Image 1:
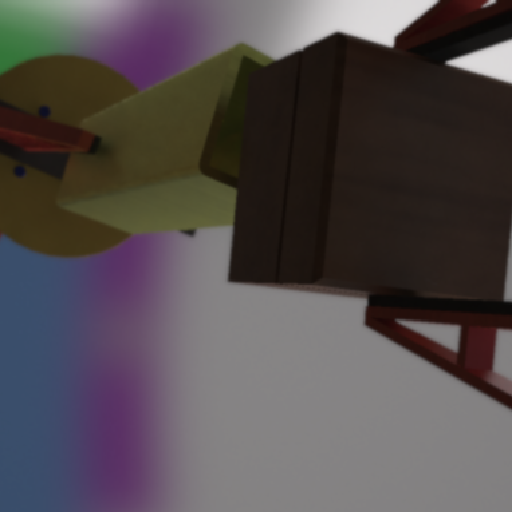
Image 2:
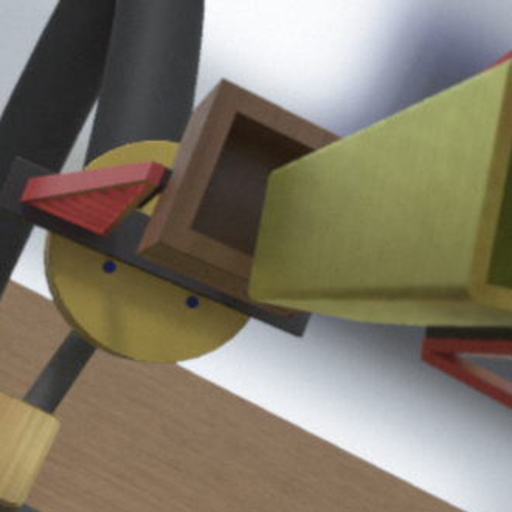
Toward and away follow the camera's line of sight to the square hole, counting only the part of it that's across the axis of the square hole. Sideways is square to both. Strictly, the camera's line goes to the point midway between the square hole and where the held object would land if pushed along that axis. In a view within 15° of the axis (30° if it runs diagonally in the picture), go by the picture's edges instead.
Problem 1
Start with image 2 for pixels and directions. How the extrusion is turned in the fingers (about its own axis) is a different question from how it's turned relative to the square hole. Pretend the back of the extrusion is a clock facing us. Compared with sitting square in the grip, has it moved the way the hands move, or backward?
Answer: It has moved the way the hands move, 3°.
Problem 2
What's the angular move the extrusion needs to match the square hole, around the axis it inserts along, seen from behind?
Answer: 12 degrees clockwise
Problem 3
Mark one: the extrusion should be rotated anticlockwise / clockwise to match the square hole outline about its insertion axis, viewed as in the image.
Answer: clockwise
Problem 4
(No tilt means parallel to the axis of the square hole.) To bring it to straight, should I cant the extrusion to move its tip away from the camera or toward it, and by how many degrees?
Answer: Tip toward the camera, 2°
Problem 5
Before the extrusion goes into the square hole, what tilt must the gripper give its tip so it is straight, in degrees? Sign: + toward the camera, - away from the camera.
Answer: +2°
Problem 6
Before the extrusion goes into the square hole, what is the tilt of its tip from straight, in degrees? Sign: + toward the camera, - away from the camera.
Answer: -2°
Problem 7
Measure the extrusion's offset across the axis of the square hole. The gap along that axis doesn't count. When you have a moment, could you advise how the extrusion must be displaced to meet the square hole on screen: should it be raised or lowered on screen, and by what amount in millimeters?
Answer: Raised, 15.1 mm
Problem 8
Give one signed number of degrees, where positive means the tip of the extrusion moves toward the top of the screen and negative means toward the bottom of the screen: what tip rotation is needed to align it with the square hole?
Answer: -2
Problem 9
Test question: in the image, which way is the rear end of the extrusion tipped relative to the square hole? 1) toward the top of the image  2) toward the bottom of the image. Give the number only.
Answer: 2
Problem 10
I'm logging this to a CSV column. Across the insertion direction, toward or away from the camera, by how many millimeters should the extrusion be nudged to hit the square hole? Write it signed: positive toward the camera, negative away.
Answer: 3.5
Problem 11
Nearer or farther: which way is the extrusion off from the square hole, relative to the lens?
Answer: Farther
